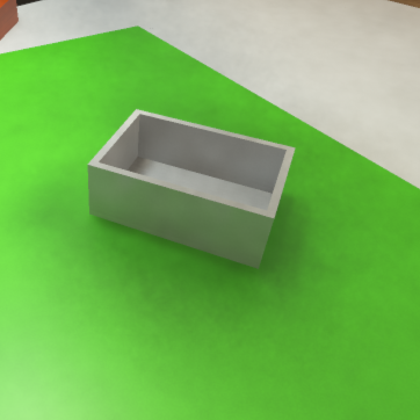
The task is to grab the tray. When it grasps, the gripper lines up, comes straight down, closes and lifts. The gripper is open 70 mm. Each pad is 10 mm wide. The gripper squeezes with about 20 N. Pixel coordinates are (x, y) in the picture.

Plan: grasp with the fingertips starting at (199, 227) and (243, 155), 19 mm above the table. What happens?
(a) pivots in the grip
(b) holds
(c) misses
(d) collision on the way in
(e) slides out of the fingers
b
